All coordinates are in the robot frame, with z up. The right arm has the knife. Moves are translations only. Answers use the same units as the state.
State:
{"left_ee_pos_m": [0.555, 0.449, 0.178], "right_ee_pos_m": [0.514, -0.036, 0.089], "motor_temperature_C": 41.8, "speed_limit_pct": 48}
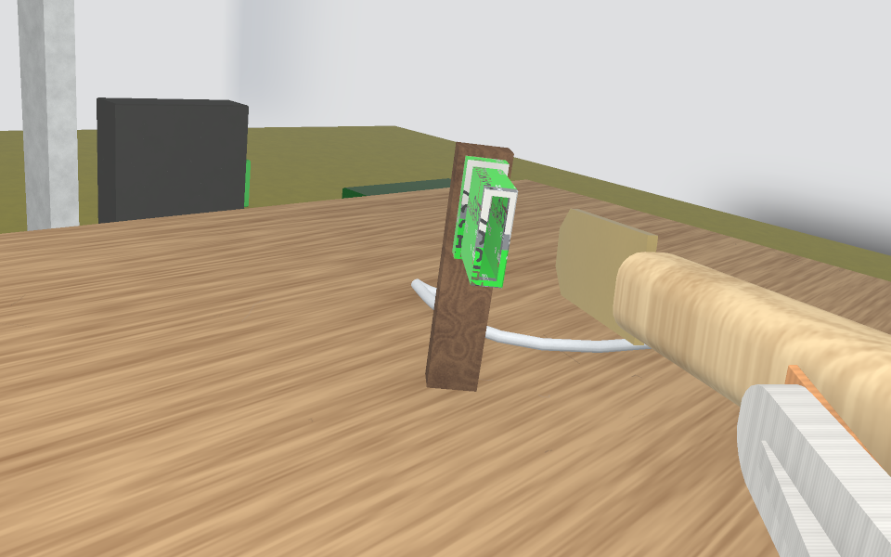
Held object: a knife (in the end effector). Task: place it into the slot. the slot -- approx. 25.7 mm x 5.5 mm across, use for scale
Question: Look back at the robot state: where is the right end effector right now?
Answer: [0.514, -0.036, 0.089]
